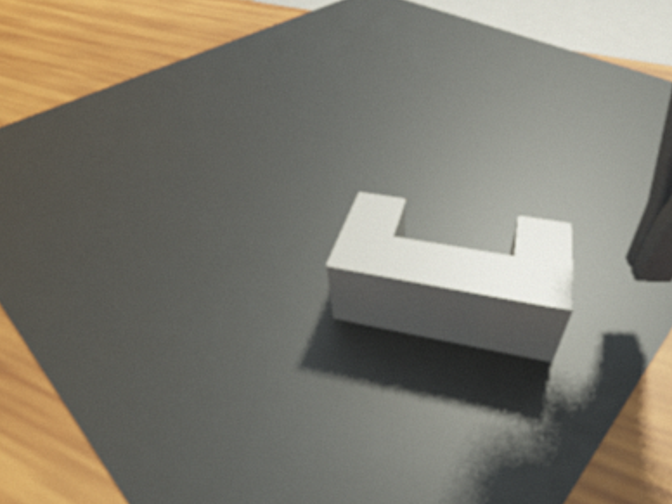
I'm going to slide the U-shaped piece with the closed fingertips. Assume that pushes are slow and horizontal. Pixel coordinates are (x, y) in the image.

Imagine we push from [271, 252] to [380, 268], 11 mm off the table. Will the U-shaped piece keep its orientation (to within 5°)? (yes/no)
yes
